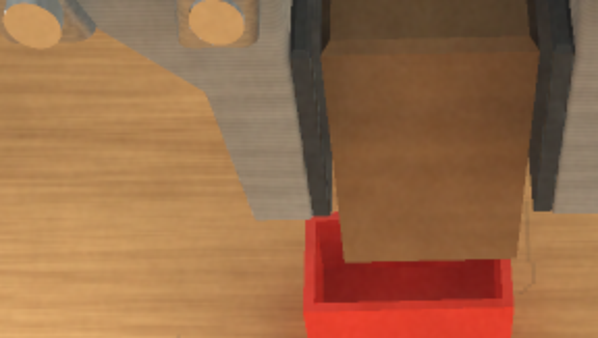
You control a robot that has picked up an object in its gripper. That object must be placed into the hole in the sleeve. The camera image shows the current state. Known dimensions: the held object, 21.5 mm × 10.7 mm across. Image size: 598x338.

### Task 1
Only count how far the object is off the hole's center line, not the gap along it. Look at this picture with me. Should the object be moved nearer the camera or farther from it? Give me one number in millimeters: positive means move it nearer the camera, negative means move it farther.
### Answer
+1.4 mm
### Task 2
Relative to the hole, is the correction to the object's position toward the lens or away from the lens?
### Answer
Toward the lens
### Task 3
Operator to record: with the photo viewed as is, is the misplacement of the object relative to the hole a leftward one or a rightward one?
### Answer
Rightward
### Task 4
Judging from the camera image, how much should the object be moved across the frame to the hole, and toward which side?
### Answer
2.9 mm toward the left
